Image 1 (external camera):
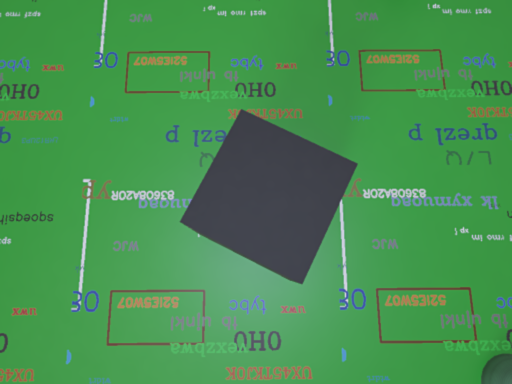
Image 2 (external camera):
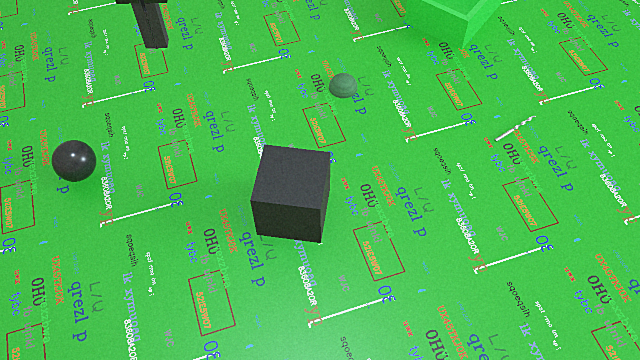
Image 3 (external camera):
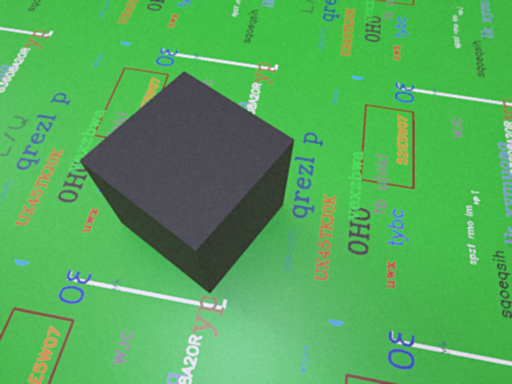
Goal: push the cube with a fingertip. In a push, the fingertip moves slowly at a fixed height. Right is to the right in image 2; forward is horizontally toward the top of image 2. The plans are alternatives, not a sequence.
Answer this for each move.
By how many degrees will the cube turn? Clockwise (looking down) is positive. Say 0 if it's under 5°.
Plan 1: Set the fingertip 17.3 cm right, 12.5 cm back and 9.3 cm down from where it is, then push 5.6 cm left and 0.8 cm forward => 21
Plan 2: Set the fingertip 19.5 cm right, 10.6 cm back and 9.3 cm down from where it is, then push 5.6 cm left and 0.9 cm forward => -16
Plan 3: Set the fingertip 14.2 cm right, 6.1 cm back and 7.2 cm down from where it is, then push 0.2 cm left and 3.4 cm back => 15
